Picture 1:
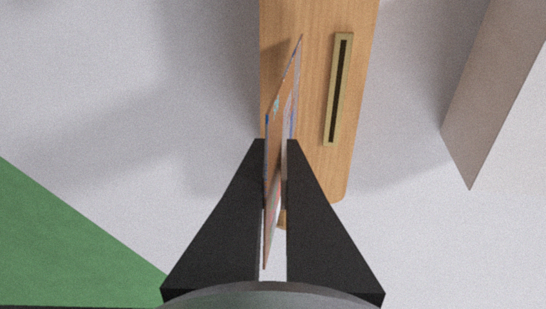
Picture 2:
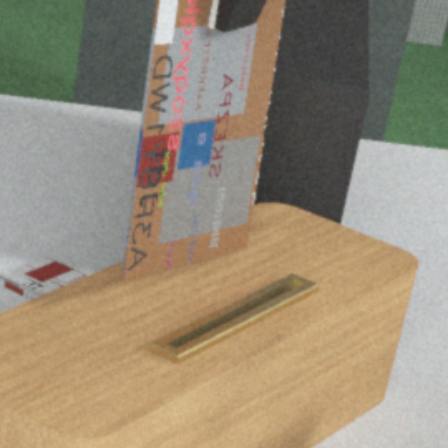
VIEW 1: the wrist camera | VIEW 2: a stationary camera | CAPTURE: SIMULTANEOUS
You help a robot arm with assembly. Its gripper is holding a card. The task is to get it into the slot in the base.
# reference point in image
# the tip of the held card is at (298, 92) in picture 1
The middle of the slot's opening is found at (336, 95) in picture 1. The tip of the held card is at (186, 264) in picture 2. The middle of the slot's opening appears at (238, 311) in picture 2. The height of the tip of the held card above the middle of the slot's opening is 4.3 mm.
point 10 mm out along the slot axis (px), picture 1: (338, 106)
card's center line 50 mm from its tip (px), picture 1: (283, 141)
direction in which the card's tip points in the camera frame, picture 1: [0.17, -0.50, 0.85]
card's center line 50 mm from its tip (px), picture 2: (216, 58)
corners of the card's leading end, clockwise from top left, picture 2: (124, 279), (240, 249), (243, 250), (127, 280)
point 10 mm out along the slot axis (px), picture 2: (246, 273)
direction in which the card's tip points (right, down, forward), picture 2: [-0.10, 0.93, 0.34]
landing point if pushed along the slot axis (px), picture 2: (184, 280)
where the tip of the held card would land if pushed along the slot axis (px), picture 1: (298, 87)
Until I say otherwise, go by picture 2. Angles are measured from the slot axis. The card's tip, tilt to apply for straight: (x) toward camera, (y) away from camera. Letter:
y
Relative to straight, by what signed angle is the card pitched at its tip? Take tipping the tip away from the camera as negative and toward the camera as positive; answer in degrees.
+9°
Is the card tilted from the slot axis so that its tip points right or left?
right
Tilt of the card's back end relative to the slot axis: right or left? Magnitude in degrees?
left, 2°
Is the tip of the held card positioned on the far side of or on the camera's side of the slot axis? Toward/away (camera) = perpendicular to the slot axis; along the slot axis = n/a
far side
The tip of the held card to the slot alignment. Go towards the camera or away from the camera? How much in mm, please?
towards, 12.4 mm
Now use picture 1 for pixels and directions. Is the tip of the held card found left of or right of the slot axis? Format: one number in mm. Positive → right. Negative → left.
-17.9
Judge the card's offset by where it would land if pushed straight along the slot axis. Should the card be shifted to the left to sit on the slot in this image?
No
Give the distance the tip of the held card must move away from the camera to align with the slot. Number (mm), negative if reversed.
6.2
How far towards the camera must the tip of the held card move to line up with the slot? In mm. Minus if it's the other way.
-6.2
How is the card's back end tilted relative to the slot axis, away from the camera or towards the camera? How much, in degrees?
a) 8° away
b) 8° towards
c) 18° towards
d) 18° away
b
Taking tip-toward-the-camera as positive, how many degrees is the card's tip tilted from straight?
-8 degrees
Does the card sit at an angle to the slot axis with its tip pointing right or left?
right
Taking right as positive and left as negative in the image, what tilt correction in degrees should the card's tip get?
-5°
